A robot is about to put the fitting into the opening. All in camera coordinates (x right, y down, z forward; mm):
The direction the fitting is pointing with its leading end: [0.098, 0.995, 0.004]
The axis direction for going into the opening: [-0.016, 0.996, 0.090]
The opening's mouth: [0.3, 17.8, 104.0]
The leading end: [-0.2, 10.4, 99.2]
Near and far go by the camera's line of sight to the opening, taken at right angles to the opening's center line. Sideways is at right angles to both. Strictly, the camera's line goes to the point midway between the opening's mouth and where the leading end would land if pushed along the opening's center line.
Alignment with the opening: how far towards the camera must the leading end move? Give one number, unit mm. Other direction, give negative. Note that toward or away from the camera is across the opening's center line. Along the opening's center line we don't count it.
-4.1

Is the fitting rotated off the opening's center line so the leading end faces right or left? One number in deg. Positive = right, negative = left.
+7

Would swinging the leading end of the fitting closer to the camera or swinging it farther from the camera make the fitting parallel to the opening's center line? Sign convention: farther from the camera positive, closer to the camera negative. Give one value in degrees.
+5

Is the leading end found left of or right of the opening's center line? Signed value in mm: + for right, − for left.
-0.6
